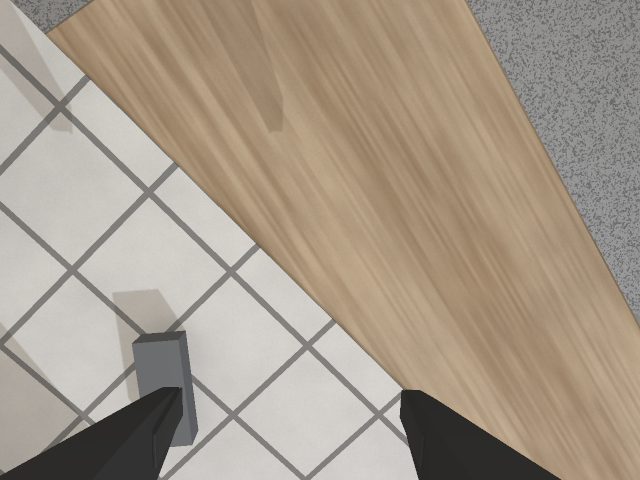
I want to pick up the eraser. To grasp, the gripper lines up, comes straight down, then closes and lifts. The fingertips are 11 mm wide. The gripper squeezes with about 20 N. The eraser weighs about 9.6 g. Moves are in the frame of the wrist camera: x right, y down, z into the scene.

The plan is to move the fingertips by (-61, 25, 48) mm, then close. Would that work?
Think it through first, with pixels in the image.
Open fingertips: (86, 414) and (251, 415)
Their height above the table: 6 mm
Way in: clear.
The fingers overlap it by 5 mm from their tips.
Width at the pads: 21 mm
Once gripped, the pads press on it about 5° from head-on.
Weight: about 9.6 g
Center of mass: (166, 389), 13 mm horizontally from the middle of where it's gripped
The pads can hold that.
Answer: Yes.
